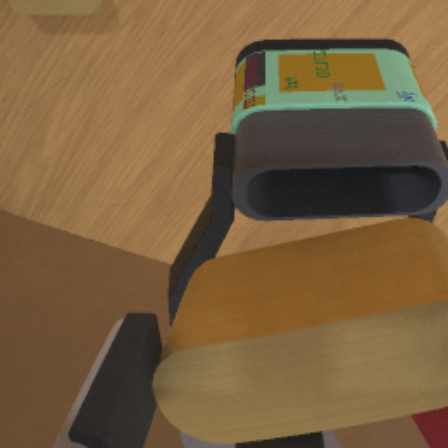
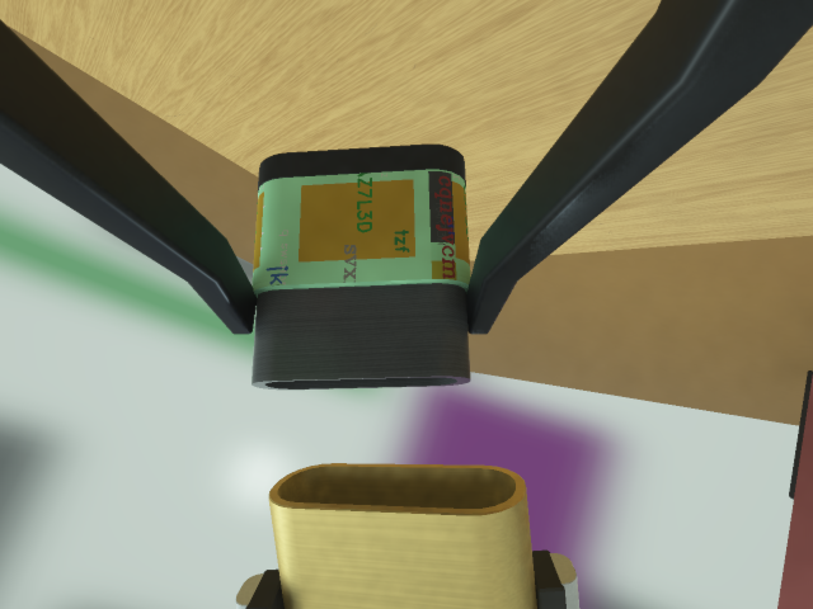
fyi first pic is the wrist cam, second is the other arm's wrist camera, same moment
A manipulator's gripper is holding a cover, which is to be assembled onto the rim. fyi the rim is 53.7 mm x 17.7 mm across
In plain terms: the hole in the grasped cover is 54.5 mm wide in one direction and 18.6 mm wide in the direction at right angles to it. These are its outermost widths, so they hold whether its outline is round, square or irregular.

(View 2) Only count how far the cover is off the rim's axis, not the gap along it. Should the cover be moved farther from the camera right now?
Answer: Yes
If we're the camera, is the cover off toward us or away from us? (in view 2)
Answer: toward us
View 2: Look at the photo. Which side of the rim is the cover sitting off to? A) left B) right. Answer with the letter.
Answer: B
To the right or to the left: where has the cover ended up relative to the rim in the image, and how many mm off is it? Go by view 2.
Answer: To the right, 7.2 mm
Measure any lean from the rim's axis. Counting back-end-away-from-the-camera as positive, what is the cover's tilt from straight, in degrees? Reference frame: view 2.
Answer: 22 degrees
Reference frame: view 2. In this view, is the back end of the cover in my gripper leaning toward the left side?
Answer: No
